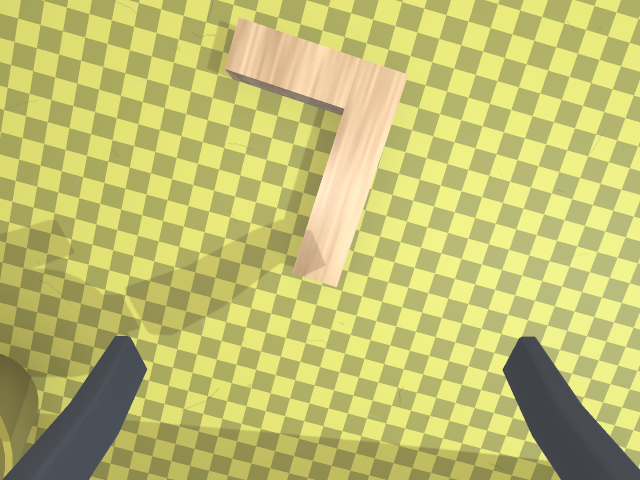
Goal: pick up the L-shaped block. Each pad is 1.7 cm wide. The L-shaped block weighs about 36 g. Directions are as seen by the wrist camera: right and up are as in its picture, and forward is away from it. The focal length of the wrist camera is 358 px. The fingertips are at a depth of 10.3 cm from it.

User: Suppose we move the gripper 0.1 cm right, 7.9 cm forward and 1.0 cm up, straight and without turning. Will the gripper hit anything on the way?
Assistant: No

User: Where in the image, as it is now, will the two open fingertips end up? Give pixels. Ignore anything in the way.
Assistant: (219, 284) and (428, 284)

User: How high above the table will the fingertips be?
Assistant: 1.1 cm

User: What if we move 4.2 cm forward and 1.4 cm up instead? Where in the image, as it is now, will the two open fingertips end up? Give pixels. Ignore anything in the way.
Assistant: (191, 287) and (454, 287)

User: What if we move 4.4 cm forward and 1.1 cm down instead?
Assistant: (193, 346) and (453, 346)

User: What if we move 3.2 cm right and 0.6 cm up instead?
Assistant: (249, 332) and (621, 333)
